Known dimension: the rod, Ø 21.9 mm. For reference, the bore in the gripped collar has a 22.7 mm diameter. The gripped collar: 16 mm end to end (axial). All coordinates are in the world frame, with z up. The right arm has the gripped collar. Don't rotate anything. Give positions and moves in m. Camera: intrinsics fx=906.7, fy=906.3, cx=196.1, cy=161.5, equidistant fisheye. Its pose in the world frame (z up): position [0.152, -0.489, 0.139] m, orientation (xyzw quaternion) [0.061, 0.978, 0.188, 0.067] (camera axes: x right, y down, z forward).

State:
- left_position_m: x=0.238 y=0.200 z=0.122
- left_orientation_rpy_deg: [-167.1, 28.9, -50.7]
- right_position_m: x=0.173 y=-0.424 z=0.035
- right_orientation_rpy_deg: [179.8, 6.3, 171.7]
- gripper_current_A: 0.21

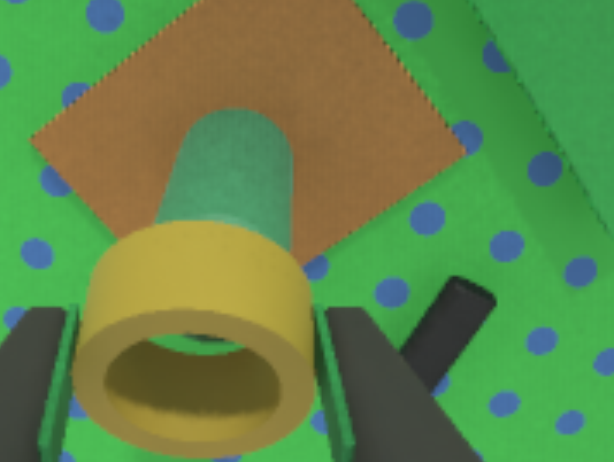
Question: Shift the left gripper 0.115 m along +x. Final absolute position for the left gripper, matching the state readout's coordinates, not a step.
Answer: x=0.353 y=0.200 z=0.122
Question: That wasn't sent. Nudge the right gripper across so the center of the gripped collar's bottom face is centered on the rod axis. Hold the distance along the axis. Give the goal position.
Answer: x=0.172 y=-0.424 z=0.035
